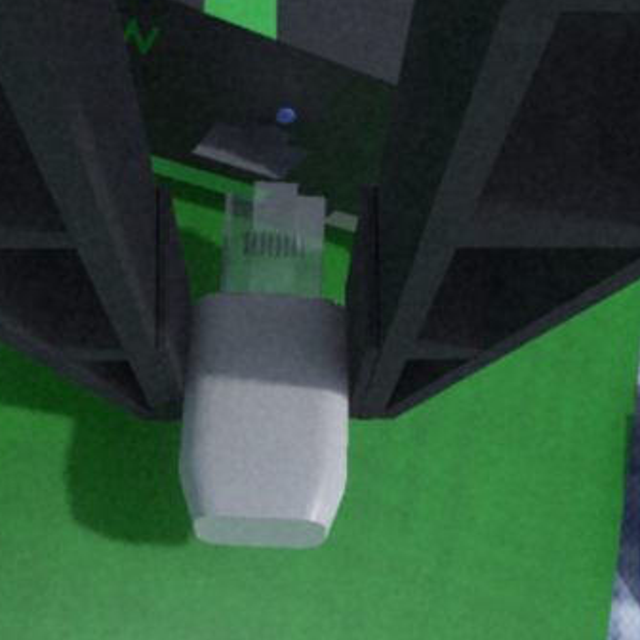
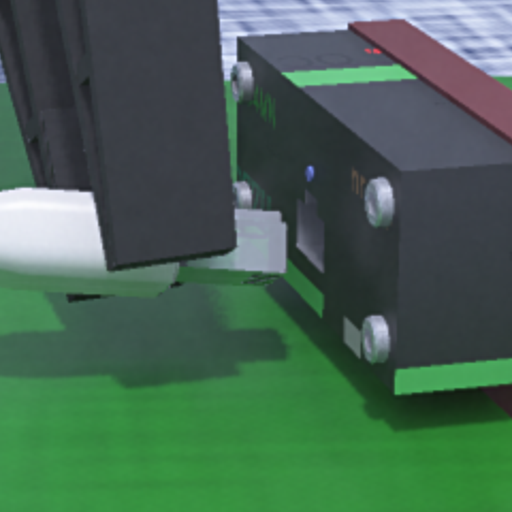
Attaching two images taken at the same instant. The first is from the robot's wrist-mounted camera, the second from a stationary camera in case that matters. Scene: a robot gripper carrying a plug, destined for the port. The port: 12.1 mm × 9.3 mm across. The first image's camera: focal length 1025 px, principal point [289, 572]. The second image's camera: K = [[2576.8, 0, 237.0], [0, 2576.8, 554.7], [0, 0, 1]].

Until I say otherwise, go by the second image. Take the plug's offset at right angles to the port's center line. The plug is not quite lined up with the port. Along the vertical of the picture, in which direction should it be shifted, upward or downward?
Upward
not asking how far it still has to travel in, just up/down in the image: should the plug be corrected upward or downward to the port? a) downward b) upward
b
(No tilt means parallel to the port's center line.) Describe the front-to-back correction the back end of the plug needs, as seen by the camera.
Leaning toward the camera
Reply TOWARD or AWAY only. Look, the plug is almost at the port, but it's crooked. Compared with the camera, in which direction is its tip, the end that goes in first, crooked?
TOWARD
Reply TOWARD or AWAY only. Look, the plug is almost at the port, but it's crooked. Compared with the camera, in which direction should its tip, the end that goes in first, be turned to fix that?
AWAY
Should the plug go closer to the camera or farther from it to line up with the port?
Farther
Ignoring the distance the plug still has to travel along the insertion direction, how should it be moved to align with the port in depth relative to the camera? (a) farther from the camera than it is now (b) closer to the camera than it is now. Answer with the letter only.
a
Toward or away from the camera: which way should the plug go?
Away from the camera
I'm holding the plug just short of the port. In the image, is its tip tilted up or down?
Down
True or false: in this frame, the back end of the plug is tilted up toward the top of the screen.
True
